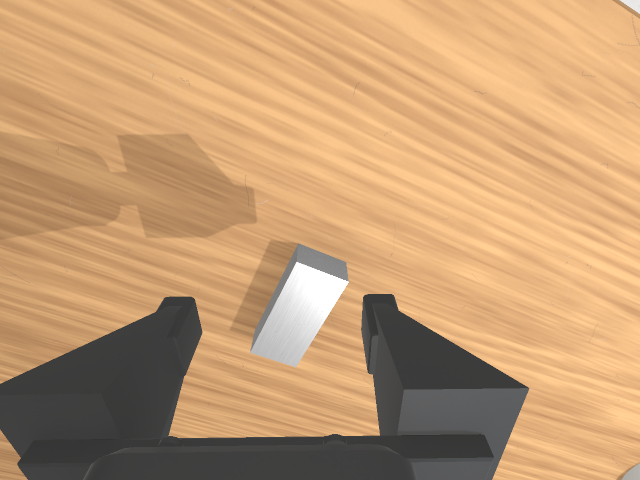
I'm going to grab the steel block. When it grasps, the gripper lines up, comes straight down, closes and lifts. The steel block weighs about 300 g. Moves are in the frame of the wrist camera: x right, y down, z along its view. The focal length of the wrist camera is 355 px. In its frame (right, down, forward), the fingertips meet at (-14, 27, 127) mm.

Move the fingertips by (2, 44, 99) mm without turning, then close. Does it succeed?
No.

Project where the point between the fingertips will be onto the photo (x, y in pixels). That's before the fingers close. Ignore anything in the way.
(301, 350)

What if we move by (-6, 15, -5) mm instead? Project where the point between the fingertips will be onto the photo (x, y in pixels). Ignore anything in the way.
(262, 360)

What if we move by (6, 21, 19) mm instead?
(300, 355)

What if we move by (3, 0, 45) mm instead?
(296, 295)

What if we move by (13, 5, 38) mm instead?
(318, 308)
